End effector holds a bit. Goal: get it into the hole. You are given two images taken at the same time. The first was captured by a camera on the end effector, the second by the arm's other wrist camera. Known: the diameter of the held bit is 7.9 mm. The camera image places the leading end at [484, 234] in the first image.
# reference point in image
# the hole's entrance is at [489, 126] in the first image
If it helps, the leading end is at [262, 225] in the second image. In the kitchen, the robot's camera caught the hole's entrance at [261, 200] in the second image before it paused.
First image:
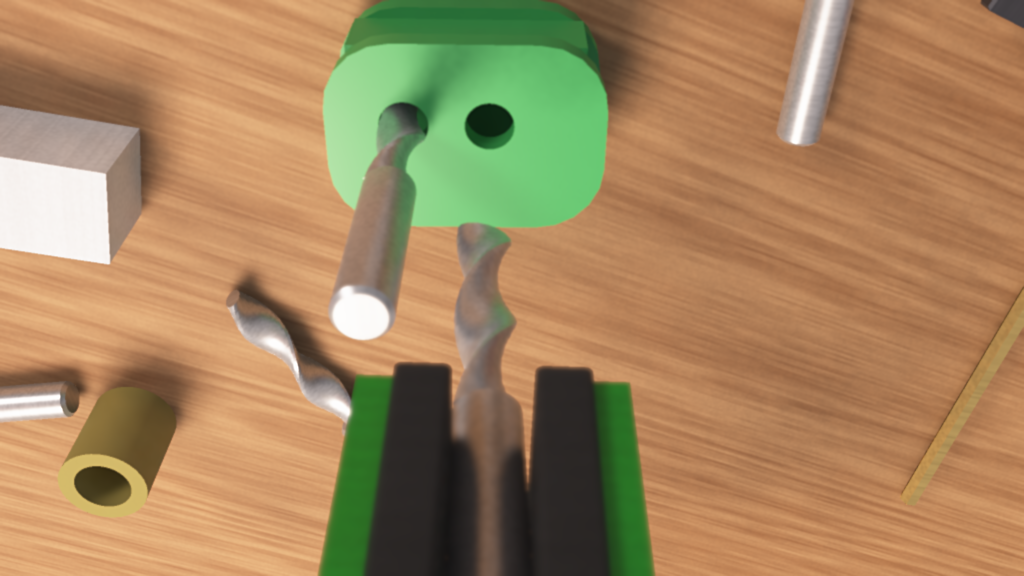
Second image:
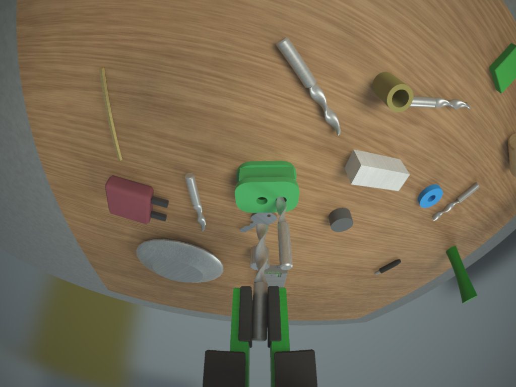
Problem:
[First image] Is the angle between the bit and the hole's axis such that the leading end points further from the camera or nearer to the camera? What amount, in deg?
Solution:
further, 1.0°
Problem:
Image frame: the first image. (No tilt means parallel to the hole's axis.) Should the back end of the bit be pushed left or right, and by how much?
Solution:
Left, 1.8°
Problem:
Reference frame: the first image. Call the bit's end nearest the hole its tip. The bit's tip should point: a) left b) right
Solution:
b
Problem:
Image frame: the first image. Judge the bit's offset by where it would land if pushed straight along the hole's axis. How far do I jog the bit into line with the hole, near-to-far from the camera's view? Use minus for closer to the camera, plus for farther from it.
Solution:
-5 mm
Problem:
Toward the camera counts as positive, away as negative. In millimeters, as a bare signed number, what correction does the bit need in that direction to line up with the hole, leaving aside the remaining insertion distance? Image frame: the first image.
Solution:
5
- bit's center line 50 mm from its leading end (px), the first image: [488, 479]
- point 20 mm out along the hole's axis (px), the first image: [486, 184]
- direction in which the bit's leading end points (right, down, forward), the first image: [-0.03, -0.54, 0.84]
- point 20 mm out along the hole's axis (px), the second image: [262, 222]
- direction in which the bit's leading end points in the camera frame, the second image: [0.03, -0.73, 0.68]
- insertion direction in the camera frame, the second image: [0.00, -0.72, 0.69]
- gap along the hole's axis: 26 mm
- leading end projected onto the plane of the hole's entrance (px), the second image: [262, 196]
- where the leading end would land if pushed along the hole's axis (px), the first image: [488, 155]
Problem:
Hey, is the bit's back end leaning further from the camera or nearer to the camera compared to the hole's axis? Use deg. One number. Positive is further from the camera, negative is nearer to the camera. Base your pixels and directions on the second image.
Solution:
0.9
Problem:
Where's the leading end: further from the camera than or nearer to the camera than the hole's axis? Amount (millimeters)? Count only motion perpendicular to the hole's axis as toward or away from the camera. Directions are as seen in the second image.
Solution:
nearer, 5 mm
